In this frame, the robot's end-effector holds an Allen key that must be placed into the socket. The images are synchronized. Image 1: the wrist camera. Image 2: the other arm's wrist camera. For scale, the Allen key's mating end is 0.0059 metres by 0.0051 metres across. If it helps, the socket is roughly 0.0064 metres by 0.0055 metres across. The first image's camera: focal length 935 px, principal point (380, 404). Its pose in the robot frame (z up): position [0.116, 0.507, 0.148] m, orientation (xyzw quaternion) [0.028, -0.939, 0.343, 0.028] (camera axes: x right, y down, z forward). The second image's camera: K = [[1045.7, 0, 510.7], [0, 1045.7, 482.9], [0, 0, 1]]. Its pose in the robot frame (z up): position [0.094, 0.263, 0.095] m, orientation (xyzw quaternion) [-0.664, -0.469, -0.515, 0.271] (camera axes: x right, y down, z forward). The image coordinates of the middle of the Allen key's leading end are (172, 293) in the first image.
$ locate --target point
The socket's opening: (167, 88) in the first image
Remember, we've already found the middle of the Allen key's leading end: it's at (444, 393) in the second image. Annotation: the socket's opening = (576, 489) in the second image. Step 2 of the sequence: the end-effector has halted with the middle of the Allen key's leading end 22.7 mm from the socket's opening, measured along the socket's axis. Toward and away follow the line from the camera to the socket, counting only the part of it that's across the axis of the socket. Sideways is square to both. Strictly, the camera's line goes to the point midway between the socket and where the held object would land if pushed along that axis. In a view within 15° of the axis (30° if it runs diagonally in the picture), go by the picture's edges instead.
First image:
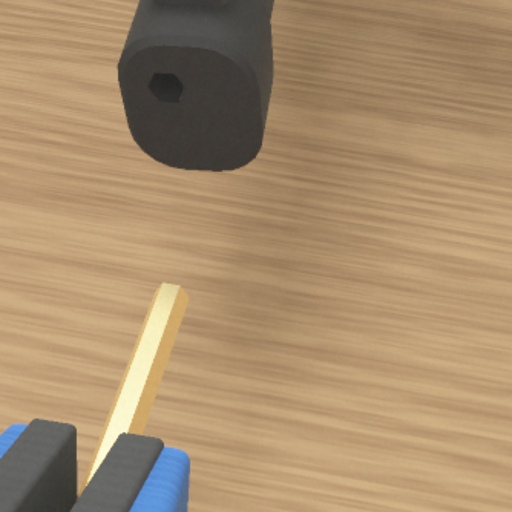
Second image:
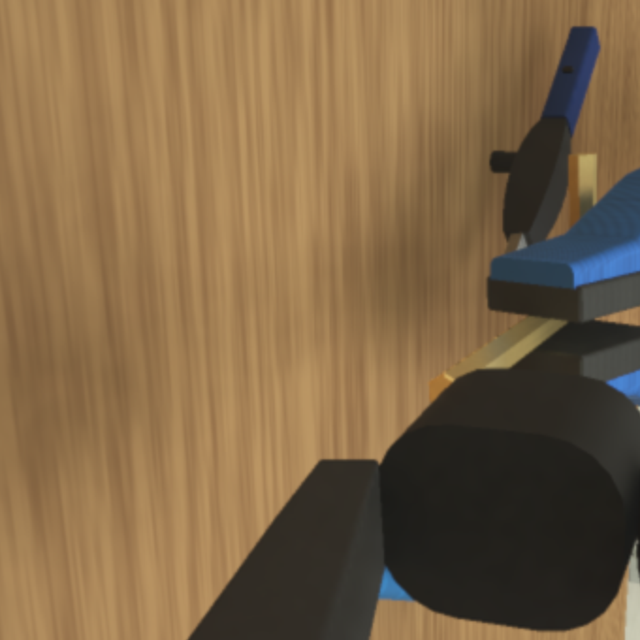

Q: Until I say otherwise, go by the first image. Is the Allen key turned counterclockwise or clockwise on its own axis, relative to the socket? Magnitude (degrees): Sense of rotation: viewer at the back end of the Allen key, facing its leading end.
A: Clockwise, 3 deg
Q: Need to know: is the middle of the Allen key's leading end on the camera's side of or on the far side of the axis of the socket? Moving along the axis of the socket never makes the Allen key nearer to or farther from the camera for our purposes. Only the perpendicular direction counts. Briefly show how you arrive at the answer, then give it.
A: The first image: leading end at (172, 293), socket at (167, 88)
The second image: leading end at (444, 393), socket at (576, 489)
Let g be the gap along the axis, d the offset away from the first image's camera, and s the offset to the right in the first image
s ≈ 8.9 mm
In the first image it looks 31.5 mm out along the axis: 0.62 g + 0.78 d - 0.03 s = 31.5
In the second image it looks 3.8 mm out along the axis: 0.48 g - 0.57 d + 0.67 s = 3.8
Solving: g = 22.6 mm, d = 22.8 mm
Answer: Far side
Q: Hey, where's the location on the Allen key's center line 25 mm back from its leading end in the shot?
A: (131, 408)
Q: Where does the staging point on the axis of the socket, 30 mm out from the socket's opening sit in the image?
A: (131, 215)
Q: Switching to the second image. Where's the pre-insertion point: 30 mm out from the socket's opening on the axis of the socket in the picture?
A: (620, 401)
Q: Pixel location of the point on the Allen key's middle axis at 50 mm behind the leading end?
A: (543, 322)
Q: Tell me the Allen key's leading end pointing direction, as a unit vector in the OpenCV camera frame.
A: [-0.31, 0.34, -0.89]
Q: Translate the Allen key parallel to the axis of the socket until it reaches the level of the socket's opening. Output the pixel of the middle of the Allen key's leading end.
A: (386, 456)
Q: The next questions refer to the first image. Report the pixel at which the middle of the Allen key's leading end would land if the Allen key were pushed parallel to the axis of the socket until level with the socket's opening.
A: (193, 201)
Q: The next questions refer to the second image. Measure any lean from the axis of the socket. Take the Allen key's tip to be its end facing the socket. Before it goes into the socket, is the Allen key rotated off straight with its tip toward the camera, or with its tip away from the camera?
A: It's rotated with its tip toward the camera.
